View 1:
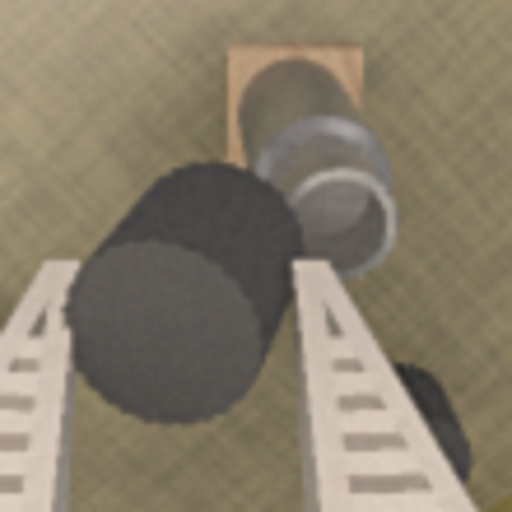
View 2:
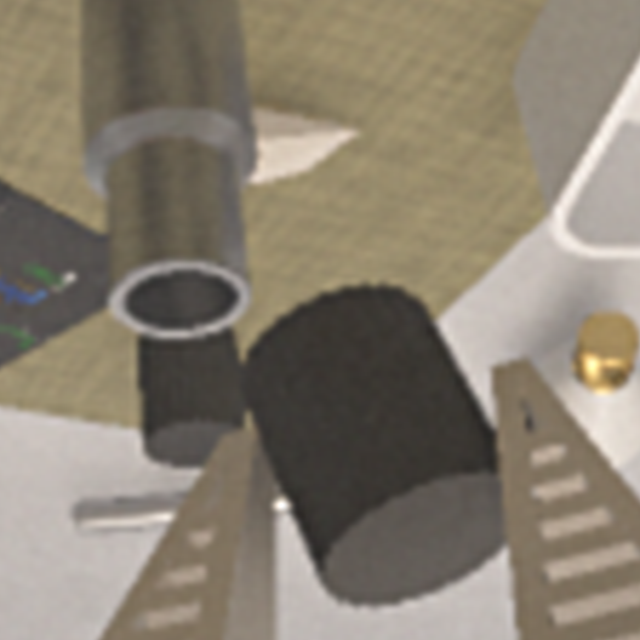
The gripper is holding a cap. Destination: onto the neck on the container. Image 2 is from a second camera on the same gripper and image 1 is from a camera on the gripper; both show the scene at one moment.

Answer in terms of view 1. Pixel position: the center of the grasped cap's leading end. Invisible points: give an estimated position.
(217, 244)
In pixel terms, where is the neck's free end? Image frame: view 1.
(338, 226)
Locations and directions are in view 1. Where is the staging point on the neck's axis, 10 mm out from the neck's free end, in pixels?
(348, 251)
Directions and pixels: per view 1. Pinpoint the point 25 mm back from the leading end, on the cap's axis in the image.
(161, 334)
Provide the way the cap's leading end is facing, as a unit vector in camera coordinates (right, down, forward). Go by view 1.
[0.26, -0.27, 0.93]
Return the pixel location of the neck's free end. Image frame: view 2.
(181, 301)
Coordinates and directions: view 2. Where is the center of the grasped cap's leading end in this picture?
(336, 355)
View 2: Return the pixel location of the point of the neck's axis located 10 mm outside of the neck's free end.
(187, 377)
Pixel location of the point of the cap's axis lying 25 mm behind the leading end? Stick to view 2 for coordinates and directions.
(425, 538)
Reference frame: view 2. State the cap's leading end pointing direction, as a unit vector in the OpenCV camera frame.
[-0.35, -0.59, 0.73]
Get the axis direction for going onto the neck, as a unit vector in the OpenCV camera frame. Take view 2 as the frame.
[-0.13, -0.74, 0.67]
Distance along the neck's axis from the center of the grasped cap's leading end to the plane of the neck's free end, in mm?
11.2 mm
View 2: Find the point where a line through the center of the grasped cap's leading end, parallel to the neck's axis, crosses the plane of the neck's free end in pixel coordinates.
(323, 270)
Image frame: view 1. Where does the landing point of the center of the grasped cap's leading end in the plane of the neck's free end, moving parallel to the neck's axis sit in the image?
(215, 217)
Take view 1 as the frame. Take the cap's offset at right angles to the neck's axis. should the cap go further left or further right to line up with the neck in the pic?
further right
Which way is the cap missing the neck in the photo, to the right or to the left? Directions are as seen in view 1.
It's missing it to the left.
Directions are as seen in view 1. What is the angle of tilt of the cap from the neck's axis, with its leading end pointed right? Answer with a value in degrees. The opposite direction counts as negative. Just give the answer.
16
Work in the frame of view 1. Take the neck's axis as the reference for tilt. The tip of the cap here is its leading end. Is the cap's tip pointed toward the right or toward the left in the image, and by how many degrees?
Toward the right, 16°
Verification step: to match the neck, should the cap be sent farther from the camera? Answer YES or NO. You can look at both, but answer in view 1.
YES
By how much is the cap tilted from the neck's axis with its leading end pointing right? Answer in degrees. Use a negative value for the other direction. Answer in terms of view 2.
-13
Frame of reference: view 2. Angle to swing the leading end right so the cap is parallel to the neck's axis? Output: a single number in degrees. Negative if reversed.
13
